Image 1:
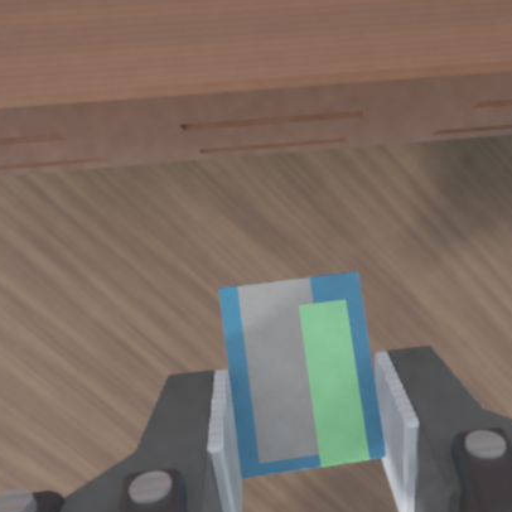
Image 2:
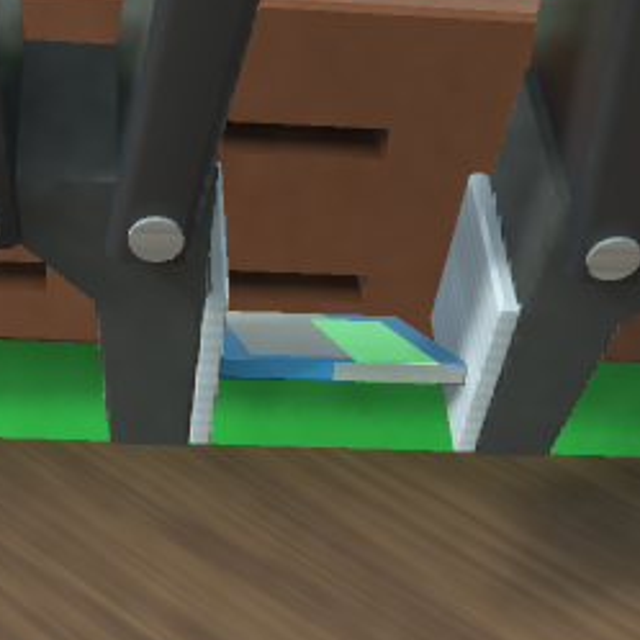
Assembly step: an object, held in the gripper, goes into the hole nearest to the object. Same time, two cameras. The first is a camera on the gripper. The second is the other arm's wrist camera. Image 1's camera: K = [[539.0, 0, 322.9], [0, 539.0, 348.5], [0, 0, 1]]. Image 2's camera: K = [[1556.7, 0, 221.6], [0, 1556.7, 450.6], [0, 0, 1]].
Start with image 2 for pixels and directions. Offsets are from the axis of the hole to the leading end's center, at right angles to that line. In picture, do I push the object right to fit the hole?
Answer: No

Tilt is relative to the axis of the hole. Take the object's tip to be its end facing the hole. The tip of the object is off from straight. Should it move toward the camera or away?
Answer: toward

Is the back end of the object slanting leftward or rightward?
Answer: It slants rightward.

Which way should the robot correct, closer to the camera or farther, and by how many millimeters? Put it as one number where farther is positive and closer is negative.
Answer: +6.5 mm

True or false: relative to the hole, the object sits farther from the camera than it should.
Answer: False

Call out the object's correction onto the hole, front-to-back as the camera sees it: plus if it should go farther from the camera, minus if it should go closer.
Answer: +6.5 mm
